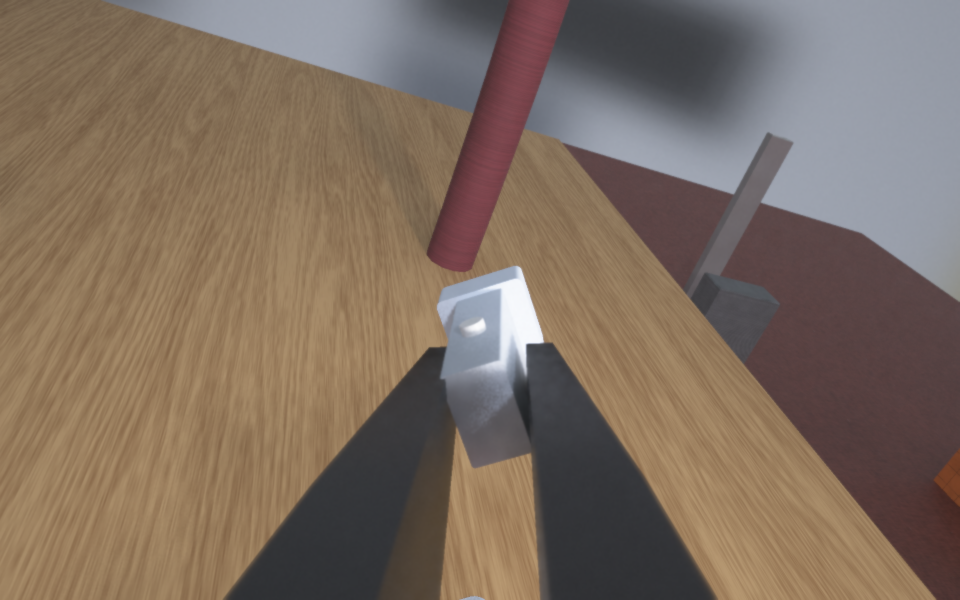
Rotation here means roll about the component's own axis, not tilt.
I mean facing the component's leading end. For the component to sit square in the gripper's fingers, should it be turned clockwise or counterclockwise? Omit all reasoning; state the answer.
Counterclockwise
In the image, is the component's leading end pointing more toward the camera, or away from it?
Away
